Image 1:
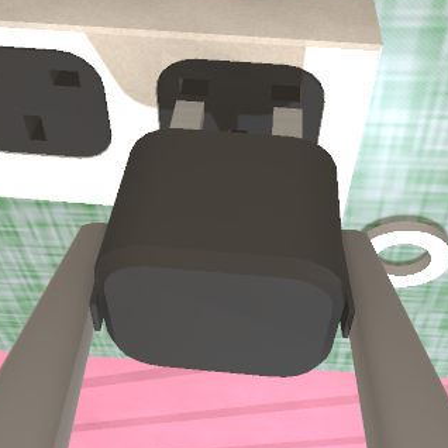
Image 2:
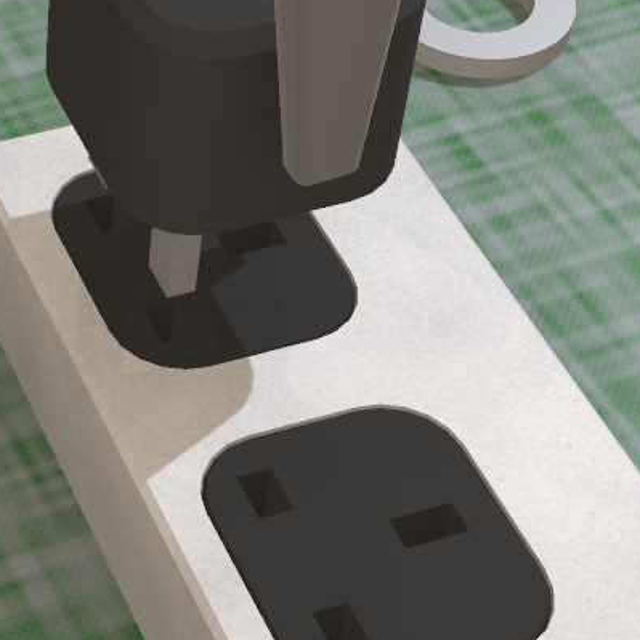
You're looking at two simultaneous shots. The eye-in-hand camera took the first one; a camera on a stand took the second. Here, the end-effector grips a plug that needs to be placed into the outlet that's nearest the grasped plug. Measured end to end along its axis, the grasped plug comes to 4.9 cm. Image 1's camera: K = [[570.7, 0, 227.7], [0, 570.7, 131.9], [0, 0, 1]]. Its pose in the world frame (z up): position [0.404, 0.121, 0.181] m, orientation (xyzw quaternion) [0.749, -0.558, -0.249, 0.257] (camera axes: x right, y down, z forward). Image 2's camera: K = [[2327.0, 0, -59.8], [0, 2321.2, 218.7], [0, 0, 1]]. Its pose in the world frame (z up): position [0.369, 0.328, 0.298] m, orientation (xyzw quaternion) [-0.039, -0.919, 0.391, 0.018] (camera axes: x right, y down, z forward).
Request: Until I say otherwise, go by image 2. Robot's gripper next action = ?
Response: It's lined up and straight, so push it straight in.
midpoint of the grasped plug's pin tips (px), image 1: (237, 140)
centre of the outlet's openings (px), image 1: (238, 120)
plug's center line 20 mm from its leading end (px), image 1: (230, 204)
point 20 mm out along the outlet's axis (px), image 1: (232, 178)
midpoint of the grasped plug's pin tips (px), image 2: (205, 210)
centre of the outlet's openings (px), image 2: (201, 250)
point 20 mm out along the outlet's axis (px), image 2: (213, 142)
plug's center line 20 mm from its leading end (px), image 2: (218, 99)
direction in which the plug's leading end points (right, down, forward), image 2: [-0.01, 0.72, 0.69]
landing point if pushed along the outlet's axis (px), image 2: (200, 249)
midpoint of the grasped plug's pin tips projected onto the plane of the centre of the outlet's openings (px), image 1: (239, 120)
